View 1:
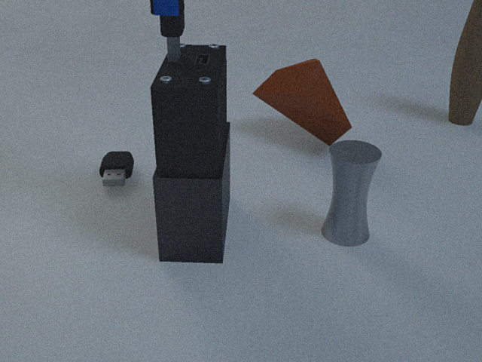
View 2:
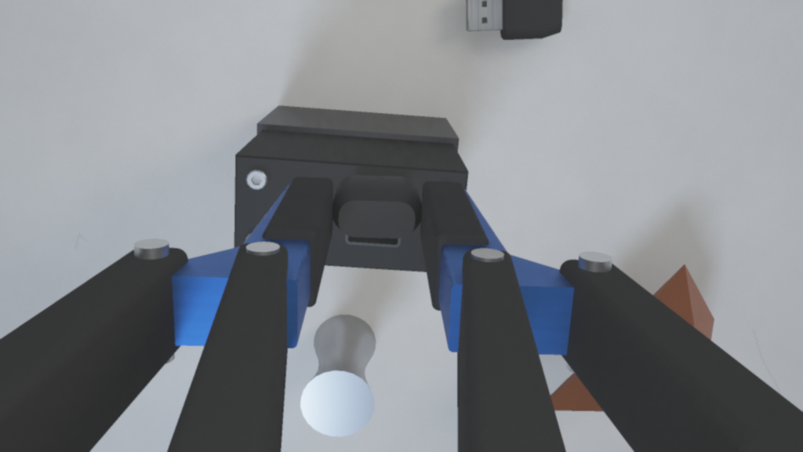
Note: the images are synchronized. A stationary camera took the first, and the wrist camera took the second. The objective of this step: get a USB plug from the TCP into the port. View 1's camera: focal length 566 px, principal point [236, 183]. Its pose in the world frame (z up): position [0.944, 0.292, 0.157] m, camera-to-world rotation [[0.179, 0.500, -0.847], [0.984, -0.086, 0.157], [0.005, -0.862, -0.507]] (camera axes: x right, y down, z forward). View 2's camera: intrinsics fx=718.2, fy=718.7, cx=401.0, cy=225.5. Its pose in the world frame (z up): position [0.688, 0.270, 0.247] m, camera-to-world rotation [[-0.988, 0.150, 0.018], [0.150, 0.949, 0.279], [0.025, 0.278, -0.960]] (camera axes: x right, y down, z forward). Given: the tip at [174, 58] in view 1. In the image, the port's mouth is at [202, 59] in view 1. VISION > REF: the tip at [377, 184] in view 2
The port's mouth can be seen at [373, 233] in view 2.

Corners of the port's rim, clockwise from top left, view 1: [198, 54], [209, 55], [206, 63], [195, 63]
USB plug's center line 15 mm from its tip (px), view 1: [172, 24]
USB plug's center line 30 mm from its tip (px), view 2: [376, 217]
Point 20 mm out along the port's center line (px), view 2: [372, 259]
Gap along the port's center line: 0 mm
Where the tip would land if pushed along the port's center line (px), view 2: [377, 184]
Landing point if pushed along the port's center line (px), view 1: [174, 58]
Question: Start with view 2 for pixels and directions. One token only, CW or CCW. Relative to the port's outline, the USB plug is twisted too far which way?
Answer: CCW
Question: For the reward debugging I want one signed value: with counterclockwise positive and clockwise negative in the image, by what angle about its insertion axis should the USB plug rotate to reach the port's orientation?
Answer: -2.2°
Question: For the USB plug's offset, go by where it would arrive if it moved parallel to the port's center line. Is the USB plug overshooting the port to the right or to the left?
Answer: right
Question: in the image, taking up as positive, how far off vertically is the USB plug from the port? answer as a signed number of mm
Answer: +13 mm
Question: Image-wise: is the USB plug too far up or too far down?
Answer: Too far up
